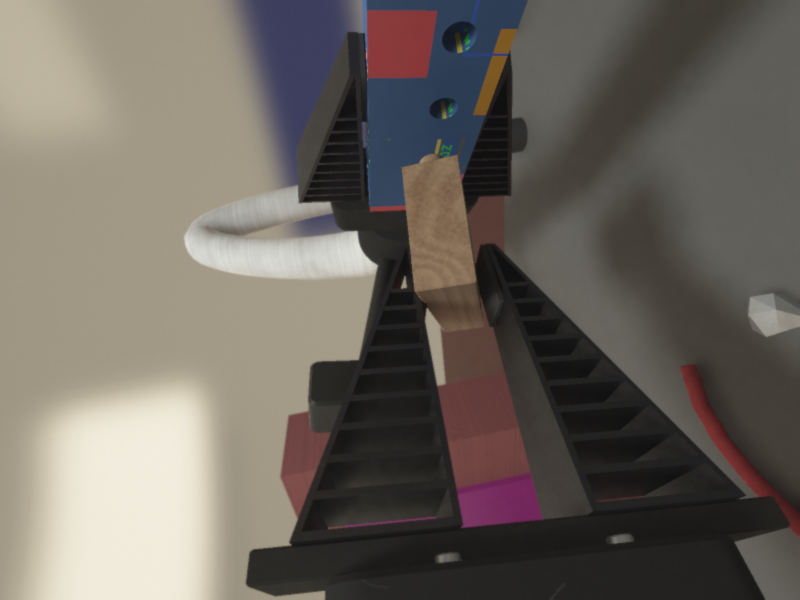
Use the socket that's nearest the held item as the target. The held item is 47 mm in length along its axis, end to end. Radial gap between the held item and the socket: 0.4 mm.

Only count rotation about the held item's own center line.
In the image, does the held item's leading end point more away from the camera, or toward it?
away
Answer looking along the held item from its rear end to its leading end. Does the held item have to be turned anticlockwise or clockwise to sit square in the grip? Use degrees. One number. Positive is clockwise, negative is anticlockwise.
+17.2
